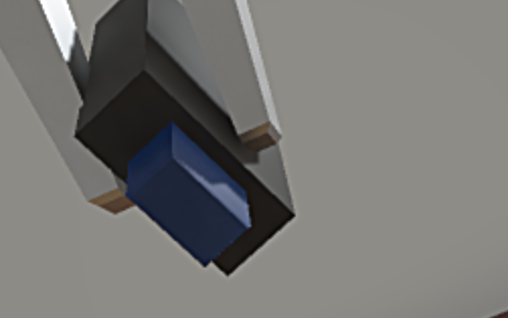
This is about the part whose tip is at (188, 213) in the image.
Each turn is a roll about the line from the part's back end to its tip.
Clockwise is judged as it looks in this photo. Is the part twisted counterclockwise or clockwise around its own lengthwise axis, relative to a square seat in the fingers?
counterclockwise
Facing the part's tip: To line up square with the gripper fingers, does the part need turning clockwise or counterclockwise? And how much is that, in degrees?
clockwise, 20 degrees
